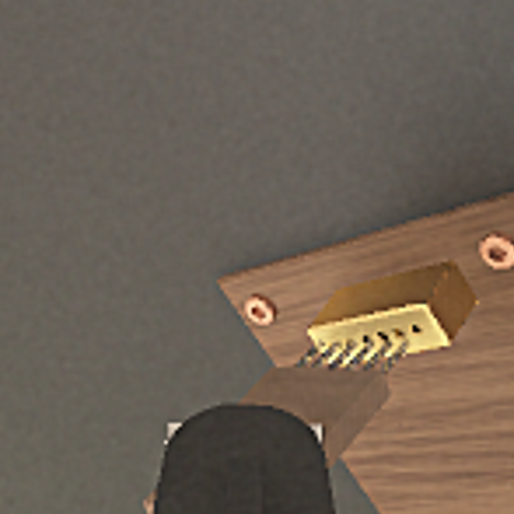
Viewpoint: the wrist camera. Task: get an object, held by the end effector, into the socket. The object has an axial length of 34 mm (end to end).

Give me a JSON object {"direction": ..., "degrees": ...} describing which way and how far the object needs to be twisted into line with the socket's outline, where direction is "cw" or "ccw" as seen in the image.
{"direction": "ccw", "degrees": 10.5}
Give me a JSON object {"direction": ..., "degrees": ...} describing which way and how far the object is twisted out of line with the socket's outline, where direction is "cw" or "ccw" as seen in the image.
{"direction": "cw", "degrees": 10.5}
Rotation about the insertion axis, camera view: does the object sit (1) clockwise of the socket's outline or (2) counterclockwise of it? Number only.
1
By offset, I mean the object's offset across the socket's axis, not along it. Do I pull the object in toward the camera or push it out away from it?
Pull it in toward the camera, 1.5 mm.
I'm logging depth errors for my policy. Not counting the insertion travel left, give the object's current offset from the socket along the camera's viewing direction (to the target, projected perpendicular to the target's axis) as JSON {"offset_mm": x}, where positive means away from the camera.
{"offset_mm": 1.5}
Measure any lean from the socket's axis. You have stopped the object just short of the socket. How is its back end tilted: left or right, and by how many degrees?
Left, 5.0°
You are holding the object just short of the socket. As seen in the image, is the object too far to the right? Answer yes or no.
No
